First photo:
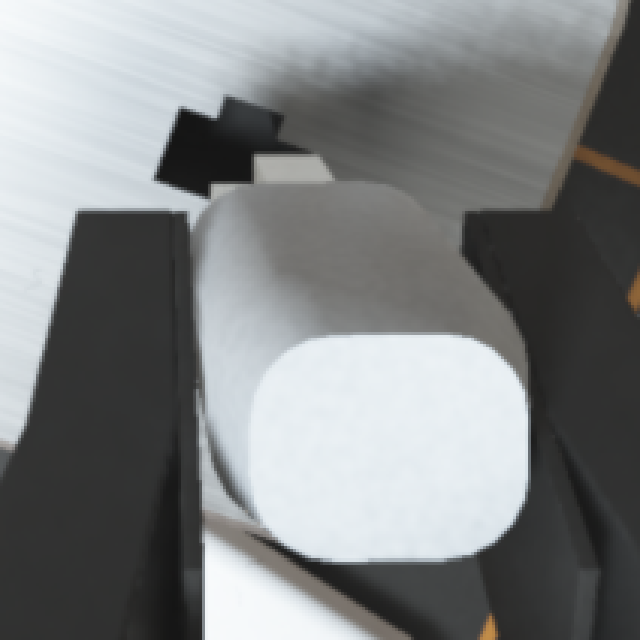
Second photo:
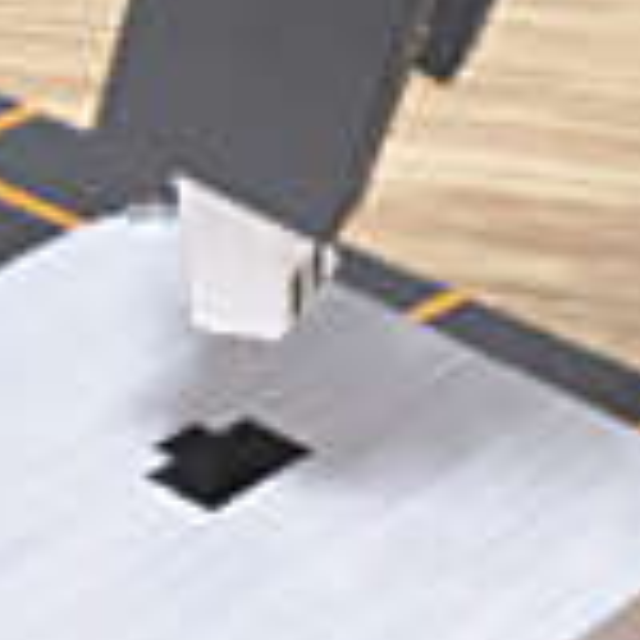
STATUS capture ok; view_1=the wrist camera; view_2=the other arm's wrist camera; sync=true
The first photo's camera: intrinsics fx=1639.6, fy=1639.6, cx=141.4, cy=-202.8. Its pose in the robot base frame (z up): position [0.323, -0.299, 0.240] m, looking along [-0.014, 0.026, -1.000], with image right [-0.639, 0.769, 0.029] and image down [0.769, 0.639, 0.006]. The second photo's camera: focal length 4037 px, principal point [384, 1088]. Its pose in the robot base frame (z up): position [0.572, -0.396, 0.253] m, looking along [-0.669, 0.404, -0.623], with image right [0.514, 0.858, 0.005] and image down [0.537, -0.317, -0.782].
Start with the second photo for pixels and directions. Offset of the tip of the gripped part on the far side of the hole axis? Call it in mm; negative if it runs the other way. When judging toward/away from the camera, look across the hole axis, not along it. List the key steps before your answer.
The second photo: tip at [264, 300], hole at [229, 464]
The first photo: tip at [285, 226], hole at [232, 166]
Let g be the gap along the axis, d the offset away from the second photo's camera, and s the offset to the right in the second photo
s ≈ 1.9 mm
In the second photo it looks 11.9 mm out along the axis: 0.84 g + 0.55 d = 11.9
In the first photo it looks 3.3 mm across the axis (right is positive): 0.99 d + 0.16 s = 3.3
Solving: g = 12.2 mm, d = 3.0 mm
Final answer: 3.0
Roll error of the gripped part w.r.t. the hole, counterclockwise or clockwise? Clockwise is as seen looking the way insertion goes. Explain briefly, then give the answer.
Across its tip, its midline runs from [208, 291] to [321, 310]
Matched to the hole, that would run from [219, 283] to [311, 318]
So it's rolled about 20° counterclockwise
Final answer: Counterclockwise
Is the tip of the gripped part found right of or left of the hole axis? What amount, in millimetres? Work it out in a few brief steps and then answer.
Tip at [264, 300], hole at [229, 464]
Gap along the axis ≈ 12.2 mm
Pushed straight in, it lands at [256, 443]
Its miss has a component of 25.2 px right
Scale that way ≈ 13.44 px/mm
Offset = 25.2 / 13.44 = 1.9 mm
Final answer: Right, 1.9 mm
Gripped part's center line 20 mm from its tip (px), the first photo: [322, 305]
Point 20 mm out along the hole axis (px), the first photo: [247, 253]
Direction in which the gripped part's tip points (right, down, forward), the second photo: [0.00, 0.79, 0.62]
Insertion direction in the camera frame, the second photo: [-0.07, 0.74, 0.66]
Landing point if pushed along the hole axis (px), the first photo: [273, 175]
